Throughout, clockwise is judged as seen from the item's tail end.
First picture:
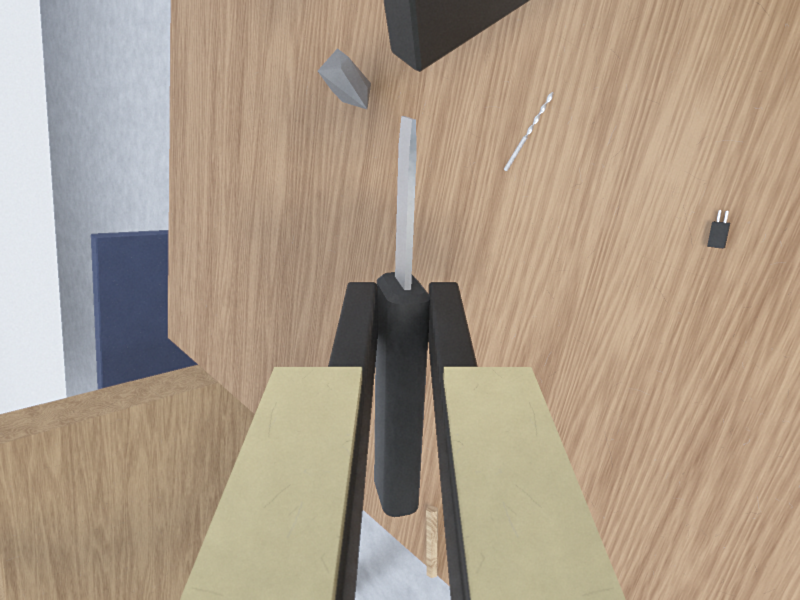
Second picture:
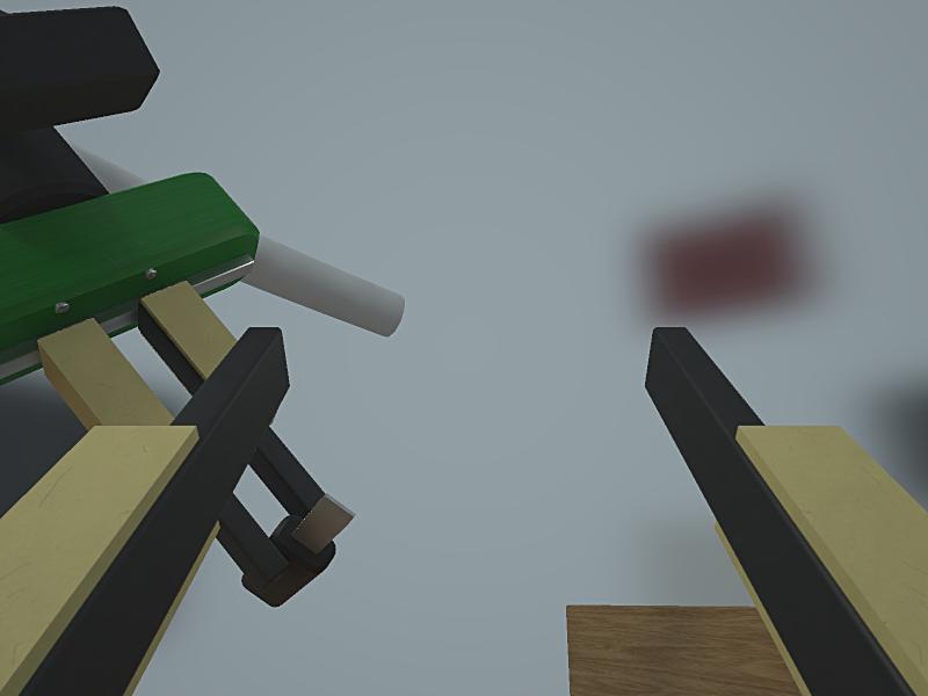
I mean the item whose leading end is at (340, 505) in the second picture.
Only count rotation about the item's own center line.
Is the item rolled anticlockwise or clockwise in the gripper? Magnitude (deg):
Clockwise, 15°

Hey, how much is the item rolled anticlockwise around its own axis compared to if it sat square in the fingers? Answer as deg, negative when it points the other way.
-15
